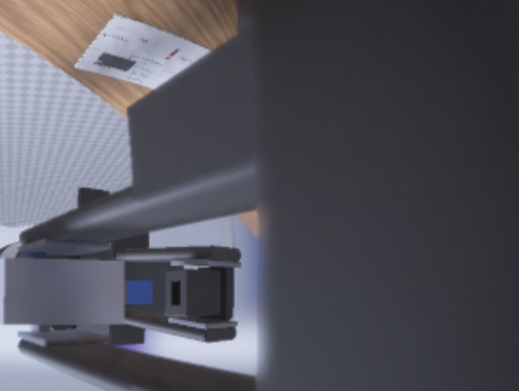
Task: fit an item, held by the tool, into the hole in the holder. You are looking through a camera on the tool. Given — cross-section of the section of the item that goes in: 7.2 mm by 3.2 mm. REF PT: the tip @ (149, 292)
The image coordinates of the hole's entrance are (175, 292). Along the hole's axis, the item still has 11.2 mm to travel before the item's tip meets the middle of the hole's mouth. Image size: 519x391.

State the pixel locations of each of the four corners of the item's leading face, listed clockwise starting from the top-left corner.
(147, 283), (152, 283), (152, 301), (147, 301)
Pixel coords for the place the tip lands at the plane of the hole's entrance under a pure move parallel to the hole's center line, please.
(175, 292)
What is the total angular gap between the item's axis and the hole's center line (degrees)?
0°
